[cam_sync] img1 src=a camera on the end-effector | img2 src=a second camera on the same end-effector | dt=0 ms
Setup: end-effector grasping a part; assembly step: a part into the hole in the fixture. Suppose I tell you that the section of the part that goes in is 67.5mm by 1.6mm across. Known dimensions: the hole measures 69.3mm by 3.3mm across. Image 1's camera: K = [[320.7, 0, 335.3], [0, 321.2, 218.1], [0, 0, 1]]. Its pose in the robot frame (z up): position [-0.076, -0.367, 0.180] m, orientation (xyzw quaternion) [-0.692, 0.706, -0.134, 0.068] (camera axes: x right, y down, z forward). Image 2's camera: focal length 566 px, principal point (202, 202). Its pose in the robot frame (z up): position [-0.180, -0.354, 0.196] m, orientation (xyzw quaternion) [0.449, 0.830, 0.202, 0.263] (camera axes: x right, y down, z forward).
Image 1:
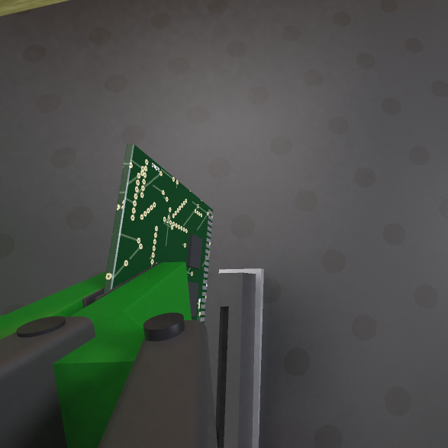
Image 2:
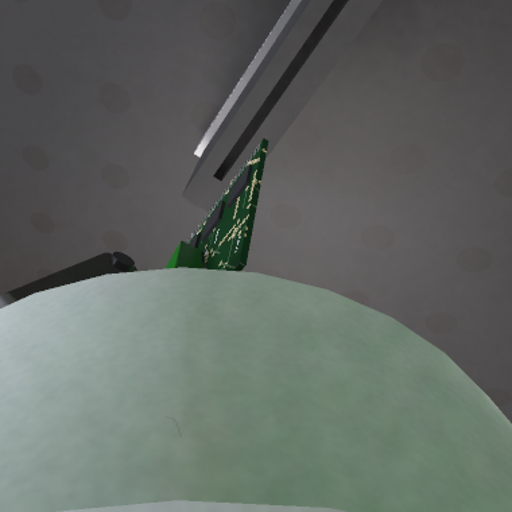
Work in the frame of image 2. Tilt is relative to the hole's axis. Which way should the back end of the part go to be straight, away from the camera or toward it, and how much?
Toward the camera, 6 degrees.
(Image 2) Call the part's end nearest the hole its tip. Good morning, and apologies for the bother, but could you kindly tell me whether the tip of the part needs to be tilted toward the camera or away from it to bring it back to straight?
Away
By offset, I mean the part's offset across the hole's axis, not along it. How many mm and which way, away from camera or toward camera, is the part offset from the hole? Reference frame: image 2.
35.4 mm away from the camera.
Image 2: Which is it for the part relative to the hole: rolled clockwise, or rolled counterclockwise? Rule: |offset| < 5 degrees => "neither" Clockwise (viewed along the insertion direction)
neither
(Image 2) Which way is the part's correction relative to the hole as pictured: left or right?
Right
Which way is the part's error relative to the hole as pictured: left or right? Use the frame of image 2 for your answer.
Left
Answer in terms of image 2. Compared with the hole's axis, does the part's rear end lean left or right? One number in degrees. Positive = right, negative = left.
3
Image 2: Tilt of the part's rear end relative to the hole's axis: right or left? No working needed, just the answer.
Right
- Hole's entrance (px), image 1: (220, 401)
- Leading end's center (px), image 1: (203, 307)
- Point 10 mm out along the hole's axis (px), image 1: (213, 411)
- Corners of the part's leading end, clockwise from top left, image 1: (208, 213), (212, 213), (197, 417), (191, 418)
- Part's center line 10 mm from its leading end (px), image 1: (190, 307)
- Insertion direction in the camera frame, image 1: [-0.09, 0.18, 0.98]
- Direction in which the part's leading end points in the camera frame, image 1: [-0.02, 0.27, 0.96]
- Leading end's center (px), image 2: (206, 219)
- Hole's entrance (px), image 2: (274, 95)
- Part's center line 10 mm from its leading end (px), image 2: (200, 240)
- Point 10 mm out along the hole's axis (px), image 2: (271, 107)
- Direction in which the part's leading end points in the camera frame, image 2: [0.18, -0.60, 0.78]
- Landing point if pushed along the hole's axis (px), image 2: (219, 184)
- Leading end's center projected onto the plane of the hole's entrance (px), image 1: (220, 302)
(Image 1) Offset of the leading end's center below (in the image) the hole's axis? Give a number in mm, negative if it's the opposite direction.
-36.1
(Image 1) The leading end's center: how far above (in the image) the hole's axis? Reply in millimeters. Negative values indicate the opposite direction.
36.1
